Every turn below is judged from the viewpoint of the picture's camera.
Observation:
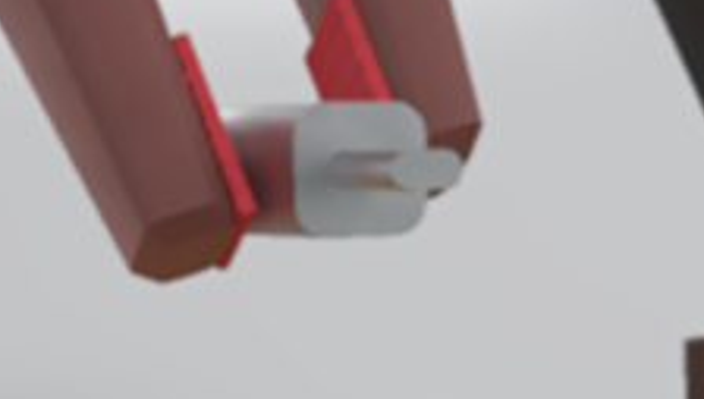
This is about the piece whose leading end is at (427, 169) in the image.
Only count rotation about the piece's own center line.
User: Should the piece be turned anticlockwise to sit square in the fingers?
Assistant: yes
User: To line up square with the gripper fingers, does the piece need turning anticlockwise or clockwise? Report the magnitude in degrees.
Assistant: anticlockwise, 15 degrees
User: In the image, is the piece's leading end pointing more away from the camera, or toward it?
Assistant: toward
